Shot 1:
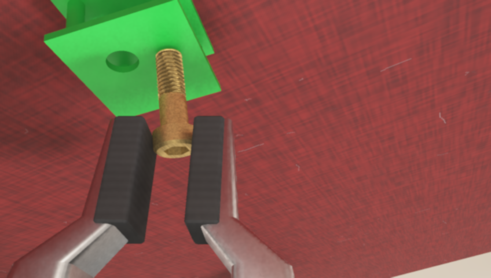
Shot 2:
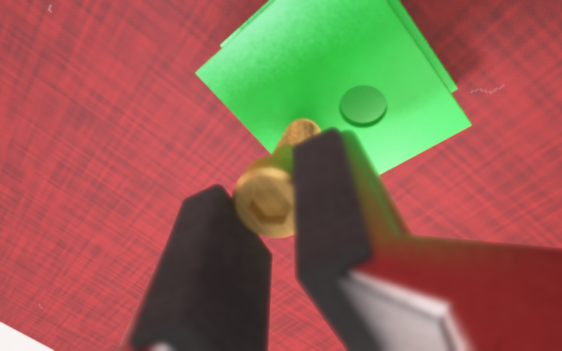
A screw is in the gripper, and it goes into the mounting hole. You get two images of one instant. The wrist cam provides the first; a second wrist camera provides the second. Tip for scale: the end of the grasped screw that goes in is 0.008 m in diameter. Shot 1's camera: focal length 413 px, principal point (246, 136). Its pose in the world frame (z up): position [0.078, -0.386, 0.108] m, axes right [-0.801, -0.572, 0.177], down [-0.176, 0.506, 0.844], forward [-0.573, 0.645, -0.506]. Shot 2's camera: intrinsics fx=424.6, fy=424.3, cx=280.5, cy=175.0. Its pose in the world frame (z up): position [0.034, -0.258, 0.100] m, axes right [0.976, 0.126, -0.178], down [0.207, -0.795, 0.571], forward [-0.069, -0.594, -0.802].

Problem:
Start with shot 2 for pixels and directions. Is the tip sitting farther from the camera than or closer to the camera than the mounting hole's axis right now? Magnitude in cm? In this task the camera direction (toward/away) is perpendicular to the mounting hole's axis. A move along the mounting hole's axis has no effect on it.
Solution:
0.8 cm farther
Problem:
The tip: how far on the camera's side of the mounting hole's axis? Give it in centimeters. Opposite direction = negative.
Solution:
-0.8
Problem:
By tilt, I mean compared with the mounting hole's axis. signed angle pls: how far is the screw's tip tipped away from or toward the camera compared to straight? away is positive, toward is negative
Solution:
+8°
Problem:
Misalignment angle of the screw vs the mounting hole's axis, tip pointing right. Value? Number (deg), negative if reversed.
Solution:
3
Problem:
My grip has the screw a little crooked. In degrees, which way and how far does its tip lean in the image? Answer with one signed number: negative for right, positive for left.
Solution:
-3°
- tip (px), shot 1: (168, 55)
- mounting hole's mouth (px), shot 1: (122, 61)
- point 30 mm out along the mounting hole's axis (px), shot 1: (125, 148)
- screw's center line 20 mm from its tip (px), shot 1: (173, 115)
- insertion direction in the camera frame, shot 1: [-0.18, -0.84, 0.51]
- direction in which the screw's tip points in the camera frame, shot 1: [-0.14, -0.92, 0.37]
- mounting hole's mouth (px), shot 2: (362, 107)
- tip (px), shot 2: (303, 135)
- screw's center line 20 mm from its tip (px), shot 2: (284, 176)
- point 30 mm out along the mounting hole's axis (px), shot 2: (358, 198)
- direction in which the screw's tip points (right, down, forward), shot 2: [0.22, -0.44, 0.87]
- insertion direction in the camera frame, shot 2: [0.18, -0.57, 0.80]
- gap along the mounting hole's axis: 0.1 cm
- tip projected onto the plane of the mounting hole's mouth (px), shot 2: (304, 133)
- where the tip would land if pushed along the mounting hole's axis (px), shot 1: (168, 53)
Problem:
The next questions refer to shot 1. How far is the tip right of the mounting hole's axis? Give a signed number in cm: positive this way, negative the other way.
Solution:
1.3
